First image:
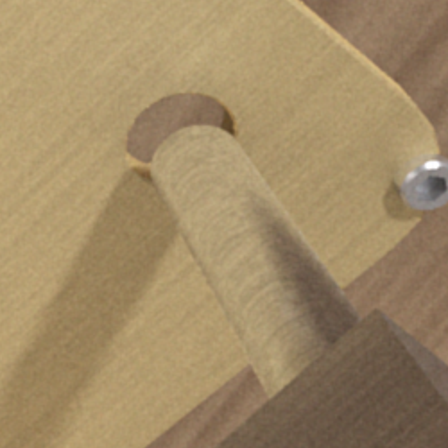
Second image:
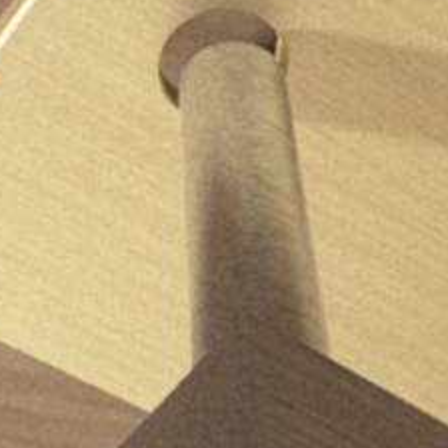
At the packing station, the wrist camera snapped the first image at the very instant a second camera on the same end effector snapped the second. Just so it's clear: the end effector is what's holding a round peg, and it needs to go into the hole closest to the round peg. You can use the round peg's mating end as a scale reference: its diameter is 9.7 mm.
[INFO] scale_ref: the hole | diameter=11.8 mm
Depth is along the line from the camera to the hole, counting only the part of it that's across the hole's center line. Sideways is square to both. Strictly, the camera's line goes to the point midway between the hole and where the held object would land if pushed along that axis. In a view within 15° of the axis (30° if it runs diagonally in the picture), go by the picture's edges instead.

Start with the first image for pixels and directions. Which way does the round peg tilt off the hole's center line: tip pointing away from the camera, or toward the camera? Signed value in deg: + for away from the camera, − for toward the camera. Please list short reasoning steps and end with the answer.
If it were straight, the round peg would be seen about 39° from end-on
It's seen about 33° from end-on
Its rear end leans 39 - 33 = 6° toward the camera, so its tip points away from the camera
Answer: 6

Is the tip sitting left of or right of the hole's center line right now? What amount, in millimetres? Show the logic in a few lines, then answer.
Tip at [196, 166], hole at [181, 141]
Gap along the axis ≈ 4.6 mm
Pushed straight in, it lands at [183, 142]
Its miss has a component of 1.5 px right
Scale that way ≈ 9.43 px/mm
Offset = 1.5 / 9.43 = 0.2 mm
Answer: 0.2 mm right
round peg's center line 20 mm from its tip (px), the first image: [261, 271]
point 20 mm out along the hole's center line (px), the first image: [245, 257]
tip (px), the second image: [232, 88]
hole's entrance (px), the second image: [223, 66]
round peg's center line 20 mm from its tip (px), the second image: [247, 227]
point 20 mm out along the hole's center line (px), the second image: [261, 188]
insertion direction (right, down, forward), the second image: [-0.12, -0.39, 0.91]
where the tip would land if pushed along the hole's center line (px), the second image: [224, 63]

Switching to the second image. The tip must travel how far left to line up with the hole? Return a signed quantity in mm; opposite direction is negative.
0.2
